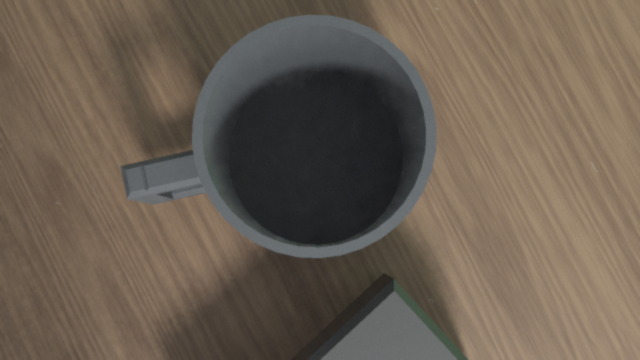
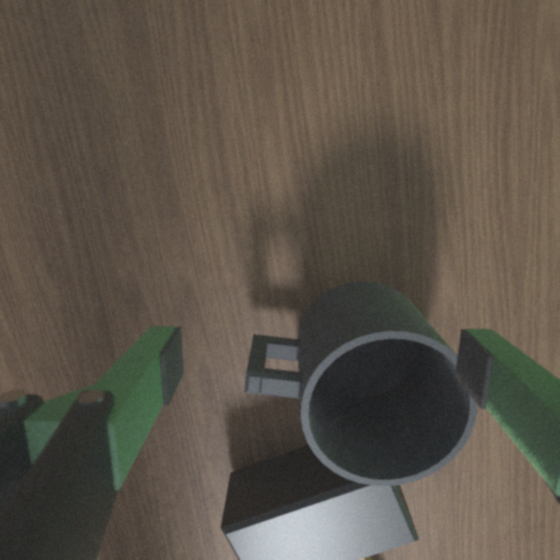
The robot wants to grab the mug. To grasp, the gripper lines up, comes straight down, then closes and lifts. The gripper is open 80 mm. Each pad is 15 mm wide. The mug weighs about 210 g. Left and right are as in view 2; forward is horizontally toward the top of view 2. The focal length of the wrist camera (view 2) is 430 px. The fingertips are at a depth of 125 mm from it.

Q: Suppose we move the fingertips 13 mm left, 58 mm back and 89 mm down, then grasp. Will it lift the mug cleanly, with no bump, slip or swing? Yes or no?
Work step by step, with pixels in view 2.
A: Open fingertips: (203, 378) and (355, 379)
Their height above the table: 52 mm
Way in: clear.
The fingers overlap it by 28 mm from their tips.
Width at the pads: 32 mm
Once gripped, the pads press on it about 10° from head-on.
Weight: about 210 g
Center of mass: (359, 365), 43 mm horizontally from the middle of where it's gripped
The pads can hold that.
Answer: Yes

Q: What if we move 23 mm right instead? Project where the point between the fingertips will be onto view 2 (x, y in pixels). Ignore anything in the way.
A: (398, 351)

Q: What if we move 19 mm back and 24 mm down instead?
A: (313, 371)
